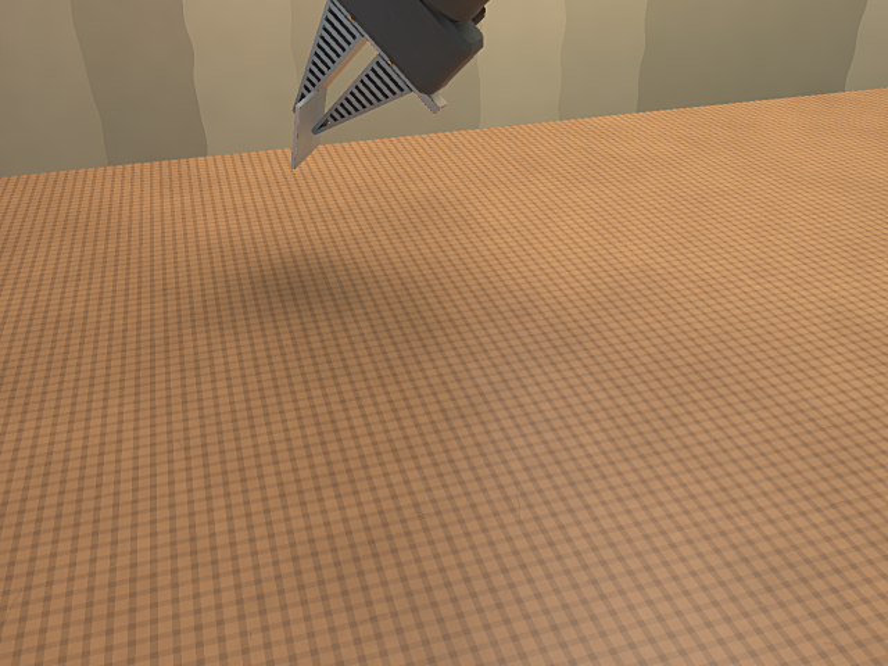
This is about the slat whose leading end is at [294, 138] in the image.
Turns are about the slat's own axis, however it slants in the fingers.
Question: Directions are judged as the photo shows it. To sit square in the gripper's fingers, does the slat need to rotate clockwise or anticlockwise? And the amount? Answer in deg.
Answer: 29 degrees clockwise
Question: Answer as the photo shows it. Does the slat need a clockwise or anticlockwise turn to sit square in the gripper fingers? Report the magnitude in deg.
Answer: 29 degrees clockwise
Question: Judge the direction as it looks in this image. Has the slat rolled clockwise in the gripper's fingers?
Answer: no
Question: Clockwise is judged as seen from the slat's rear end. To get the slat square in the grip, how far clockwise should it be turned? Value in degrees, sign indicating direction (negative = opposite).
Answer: -29
